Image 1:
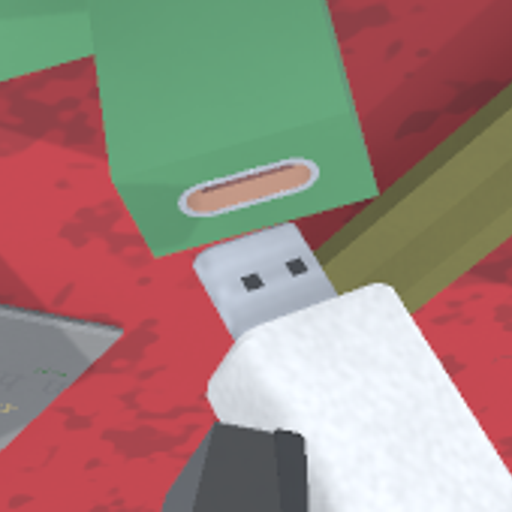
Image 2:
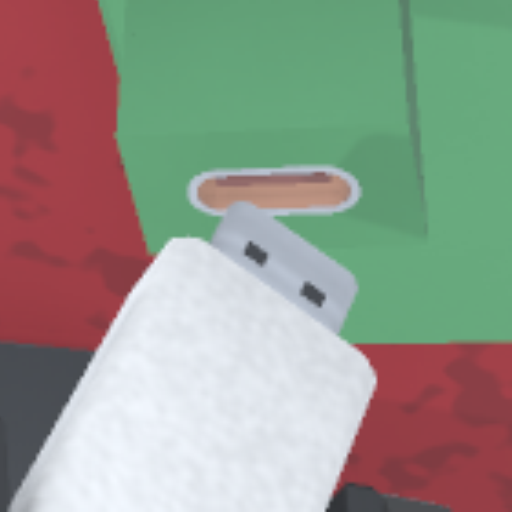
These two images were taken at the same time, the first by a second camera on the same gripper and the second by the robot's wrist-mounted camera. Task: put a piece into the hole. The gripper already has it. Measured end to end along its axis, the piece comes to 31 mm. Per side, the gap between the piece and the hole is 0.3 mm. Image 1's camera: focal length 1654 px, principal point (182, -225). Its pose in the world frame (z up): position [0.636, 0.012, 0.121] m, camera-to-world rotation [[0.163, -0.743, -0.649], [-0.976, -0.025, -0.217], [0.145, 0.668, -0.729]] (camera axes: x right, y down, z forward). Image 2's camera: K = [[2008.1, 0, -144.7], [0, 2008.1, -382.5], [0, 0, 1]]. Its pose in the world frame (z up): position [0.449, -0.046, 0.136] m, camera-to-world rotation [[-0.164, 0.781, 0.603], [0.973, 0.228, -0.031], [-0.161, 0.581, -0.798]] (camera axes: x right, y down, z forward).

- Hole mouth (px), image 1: (248, 187)
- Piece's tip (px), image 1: (243, 242)
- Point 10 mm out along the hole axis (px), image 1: (275, 320)
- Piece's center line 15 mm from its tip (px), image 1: (362, 446)
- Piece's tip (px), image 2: (292, 247)
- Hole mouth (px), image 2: (273, 191)
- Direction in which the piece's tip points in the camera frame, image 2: [0.48, -0.41, 0.77]
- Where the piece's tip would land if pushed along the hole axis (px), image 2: (292, 190)
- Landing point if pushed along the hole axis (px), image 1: (233, 192)
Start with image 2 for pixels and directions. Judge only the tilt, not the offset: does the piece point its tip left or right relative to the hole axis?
Right
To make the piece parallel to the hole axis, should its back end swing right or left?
Right
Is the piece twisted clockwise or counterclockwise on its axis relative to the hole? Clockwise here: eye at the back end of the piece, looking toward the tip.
Clockwise
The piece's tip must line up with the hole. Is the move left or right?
Left
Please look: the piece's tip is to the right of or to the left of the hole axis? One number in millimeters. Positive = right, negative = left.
1
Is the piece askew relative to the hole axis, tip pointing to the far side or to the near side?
Far side
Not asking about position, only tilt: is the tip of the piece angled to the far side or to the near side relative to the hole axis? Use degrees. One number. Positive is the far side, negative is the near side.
10
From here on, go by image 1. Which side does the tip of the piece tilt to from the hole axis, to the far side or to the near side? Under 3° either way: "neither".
Near side
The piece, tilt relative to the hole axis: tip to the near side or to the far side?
Near side
